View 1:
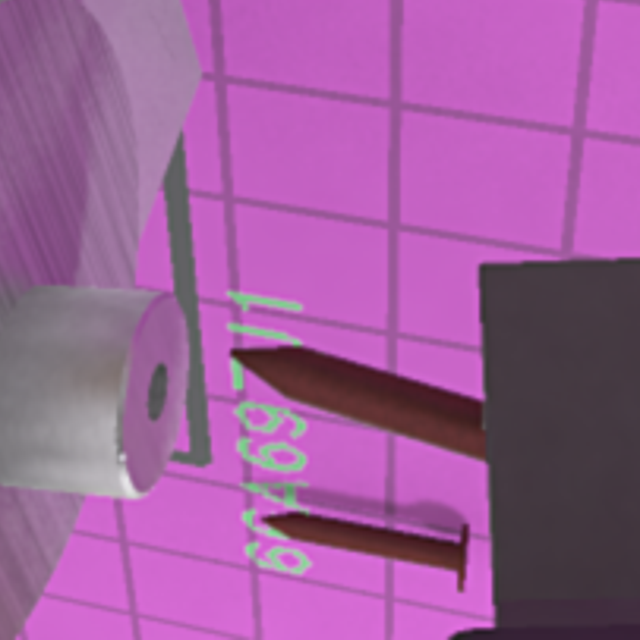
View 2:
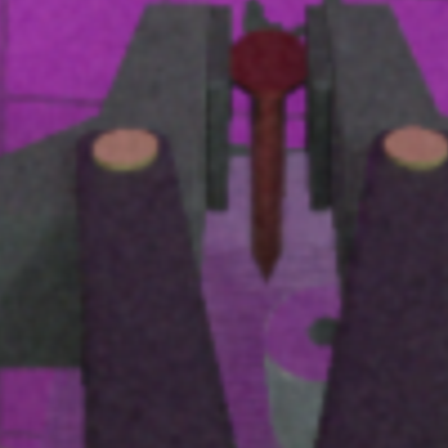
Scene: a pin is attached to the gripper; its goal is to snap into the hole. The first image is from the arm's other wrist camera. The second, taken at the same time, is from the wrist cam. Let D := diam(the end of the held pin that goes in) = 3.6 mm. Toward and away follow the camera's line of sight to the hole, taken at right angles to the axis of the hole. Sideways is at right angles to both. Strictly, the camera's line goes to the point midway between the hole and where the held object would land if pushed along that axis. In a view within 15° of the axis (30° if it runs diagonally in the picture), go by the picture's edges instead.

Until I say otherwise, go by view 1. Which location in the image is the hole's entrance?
(157, 391)
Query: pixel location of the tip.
(230, 352)
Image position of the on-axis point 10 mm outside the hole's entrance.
(276, 401)
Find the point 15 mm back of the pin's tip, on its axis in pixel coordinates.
(415, 409)
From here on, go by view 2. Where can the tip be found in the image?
(266, 281)
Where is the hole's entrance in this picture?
(326, 331)
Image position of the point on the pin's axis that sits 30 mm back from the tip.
(268, 70)
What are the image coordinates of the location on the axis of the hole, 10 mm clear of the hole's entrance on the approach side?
(319, 258)
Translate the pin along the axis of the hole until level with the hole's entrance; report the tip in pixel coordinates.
(272, 335)
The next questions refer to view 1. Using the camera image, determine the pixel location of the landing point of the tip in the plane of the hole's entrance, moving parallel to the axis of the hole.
(140, 345)
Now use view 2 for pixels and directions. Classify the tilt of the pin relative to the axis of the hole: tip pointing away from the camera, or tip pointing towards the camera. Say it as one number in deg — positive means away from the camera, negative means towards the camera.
9
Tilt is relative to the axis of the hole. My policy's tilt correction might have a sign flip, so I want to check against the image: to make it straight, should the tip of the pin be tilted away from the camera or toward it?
The tip should be tilted toward the camera.
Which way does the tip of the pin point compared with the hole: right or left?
Left
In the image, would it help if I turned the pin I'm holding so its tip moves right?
Yes
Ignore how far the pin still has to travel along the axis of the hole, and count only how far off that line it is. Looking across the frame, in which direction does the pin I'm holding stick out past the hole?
To the left.
